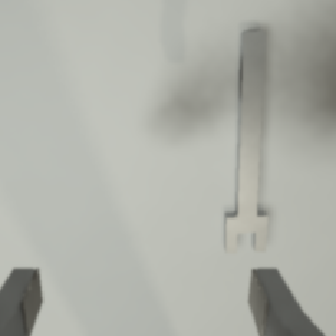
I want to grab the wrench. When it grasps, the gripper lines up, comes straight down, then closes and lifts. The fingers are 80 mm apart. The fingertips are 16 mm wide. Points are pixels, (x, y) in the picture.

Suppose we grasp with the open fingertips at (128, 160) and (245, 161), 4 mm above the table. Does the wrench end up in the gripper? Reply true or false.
false
